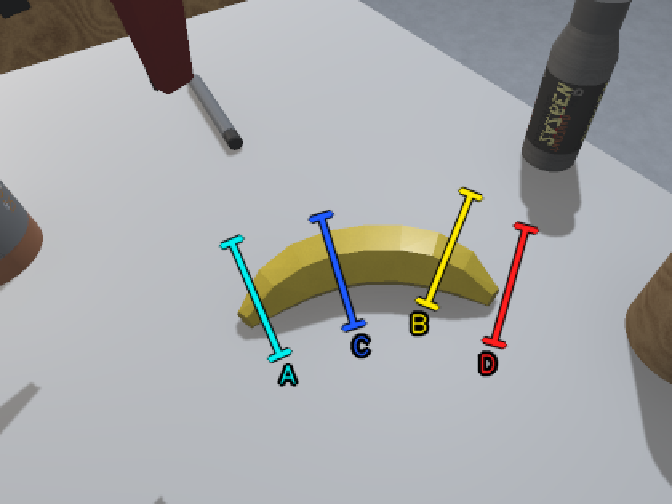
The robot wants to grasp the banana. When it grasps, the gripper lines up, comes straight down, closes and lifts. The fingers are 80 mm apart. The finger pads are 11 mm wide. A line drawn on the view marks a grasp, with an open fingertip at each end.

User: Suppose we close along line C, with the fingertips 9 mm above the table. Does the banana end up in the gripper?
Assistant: Yes.
